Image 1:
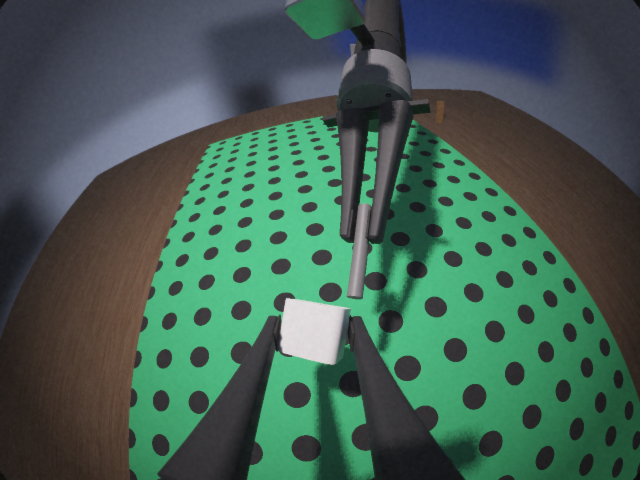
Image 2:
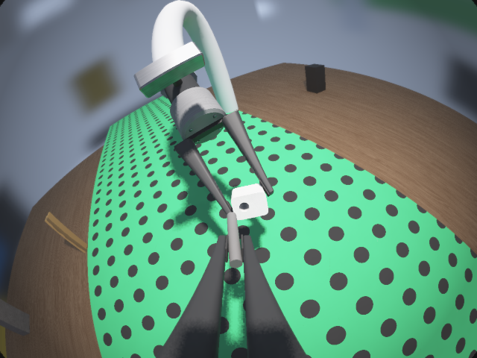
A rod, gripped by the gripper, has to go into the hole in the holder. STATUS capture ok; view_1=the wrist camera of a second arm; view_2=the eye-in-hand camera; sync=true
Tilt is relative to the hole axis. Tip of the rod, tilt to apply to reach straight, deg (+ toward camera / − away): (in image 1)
-11°
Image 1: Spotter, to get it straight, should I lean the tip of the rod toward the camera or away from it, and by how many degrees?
Away from the camera, 11°
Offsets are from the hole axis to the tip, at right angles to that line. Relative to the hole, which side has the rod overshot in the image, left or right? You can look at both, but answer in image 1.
Right
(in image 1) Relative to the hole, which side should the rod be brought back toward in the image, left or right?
Left
